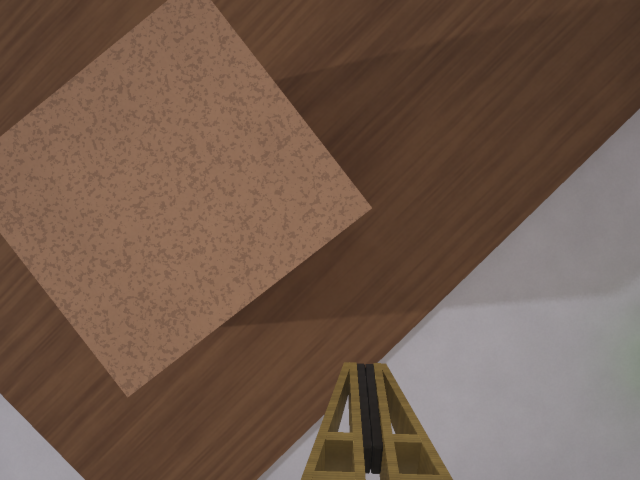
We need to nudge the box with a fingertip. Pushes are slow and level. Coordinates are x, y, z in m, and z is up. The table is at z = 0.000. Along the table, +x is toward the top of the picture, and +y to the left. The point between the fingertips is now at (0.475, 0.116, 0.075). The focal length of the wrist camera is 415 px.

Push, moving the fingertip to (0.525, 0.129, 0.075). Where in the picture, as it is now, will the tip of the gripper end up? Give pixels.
(316, 200)

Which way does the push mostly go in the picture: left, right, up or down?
up

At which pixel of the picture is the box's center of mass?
(206, 201)

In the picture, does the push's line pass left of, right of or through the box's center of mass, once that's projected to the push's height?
Right of it

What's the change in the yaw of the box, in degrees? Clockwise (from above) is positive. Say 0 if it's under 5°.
-16

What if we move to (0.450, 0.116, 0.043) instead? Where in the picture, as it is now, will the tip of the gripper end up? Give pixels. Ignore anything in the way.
(357, 412)

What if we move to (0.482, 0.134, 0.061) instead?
(302, 337)

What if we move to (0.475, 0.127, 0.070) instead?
(326, 369)

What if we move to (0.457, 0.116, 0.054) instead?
(359, 406)

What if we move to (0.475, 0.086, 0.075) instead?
(467, 376)

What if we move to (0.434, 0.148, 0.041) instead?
(271, 450)

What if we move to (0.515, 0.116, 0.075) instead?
(364, 235)
